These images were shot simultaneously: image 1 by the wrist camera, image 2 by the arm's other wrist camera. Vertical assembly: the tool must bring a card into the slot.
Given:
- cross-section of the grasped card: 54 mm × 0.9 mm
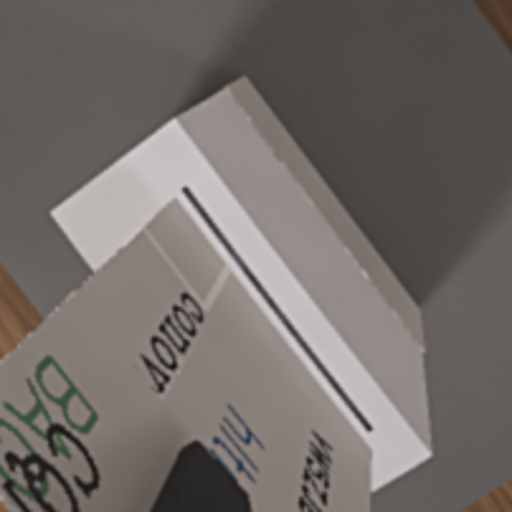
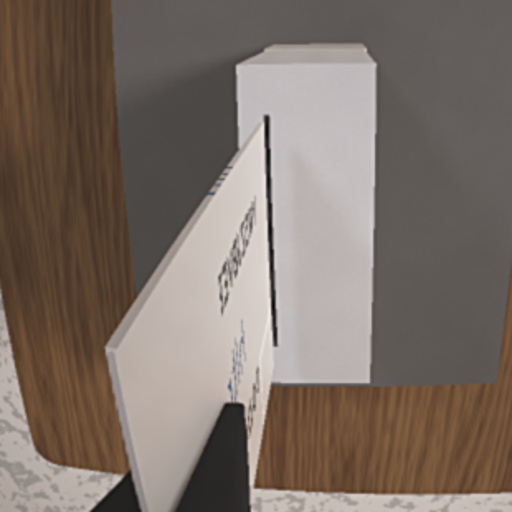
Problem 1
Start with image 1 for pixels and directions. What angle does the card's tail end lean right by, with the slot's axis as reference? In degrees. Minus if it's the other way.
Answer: 0
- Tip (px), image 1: (274, 329)
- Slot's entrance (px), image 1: (279, 313)
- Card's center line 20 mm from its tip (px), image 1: (259, 375)
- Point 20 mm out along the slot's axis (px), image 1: (265, 355)
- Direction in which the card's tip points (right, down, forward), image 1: [0.12, -0.09, 0.99]
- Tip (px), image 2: (266, 252)
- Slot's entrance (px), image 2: (270, 238)
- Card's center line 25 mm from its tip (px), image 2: (250, 306)
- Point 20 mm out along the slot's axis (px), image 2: (259, 274)
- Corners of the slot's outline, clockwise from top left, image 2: (263, 119), (269, 119), (277, 342), (272, 342)
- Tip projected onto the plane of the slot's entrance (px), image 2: (270, 238)
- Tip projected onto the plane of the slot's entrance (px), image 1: (279, 313)
